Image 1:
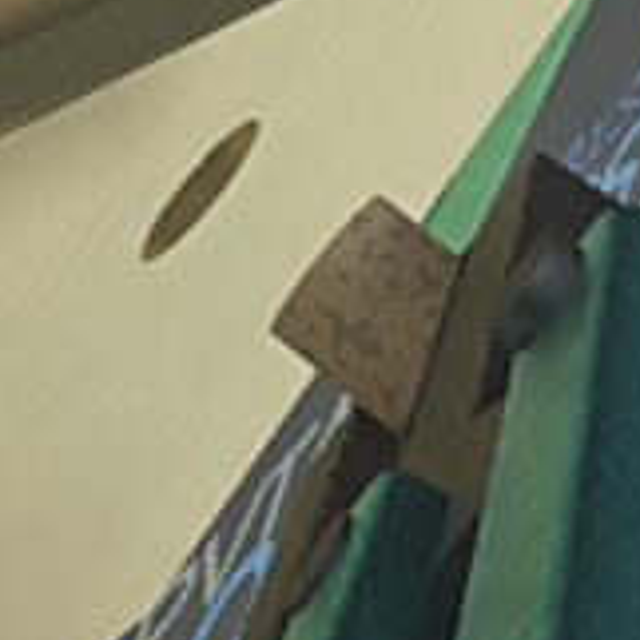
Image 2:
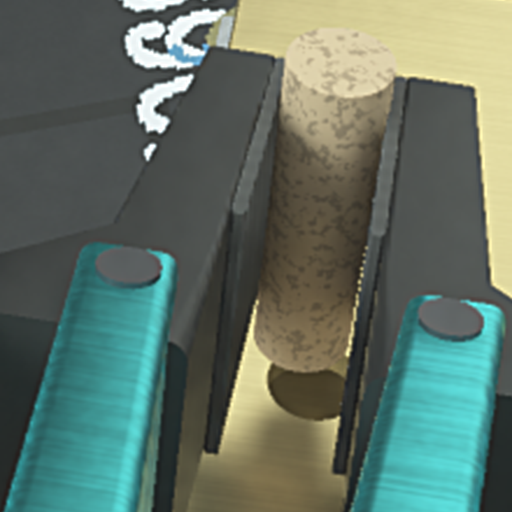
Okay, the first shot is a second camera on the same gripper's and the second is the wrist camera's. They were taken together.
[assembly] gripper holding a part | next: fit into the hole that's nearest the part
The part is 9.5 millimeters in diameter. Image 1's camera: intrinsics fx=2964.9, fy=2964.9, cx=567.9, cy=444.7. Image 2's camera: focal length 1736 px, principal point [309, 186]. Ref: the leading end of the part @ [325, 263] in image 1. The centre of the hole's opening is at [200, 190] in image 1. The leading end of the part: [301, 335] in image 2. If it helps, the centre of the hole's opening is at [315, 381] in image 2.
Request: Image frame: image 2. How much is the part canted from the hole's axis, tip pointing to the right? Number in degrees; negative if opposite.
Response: -0.6
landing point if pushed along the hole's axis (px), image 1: [209, 168]
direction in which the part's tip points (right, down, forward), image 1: [-0.78, -0.62, 0.02]
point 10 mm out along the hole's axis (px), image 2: [324, 317]
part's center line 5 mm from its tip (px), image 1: [398, 321]
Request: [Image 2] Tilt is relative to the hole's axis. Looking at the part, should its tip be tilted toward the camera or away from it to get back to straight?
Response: away
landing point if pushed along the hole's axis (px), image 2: [294, 387]
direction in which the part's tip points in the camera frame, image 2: [-0.10, 0.73, 0.67]
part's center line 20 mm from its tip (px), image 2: [323, 186]
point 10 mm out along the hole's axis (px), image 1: [342, 306]
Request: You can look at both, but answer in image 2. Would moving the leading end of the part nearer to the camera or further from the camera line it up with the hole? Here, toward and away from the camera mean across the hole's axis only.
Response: further
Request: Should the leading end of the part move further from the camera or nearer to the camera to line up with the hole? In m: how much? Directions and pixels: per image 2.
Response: 0.0011 m further
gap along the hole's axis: 0.0081 m
